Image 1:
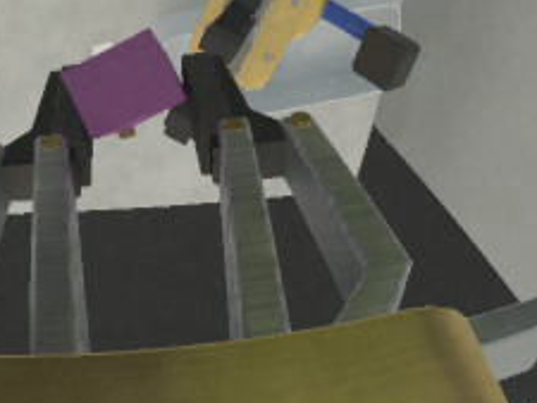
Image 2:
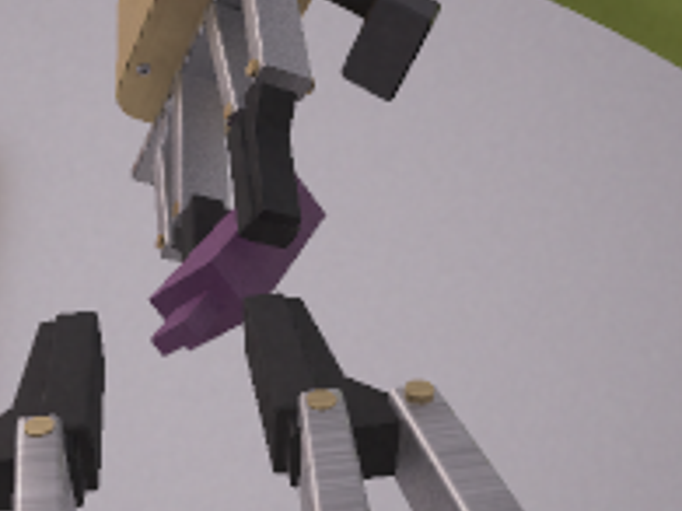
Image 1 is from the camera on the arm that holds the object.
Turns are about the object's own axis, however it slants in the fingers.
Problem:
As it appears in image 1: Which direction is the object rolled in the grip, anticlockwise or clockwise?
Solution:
Anticlockwise
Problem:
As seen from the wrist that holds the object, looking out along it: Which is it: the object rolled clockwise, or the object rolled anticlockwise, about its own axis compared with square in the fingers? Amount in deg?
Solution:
20.8 degrees anticlockwise
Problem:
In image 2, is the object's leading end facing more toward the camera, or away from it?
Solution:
Toward
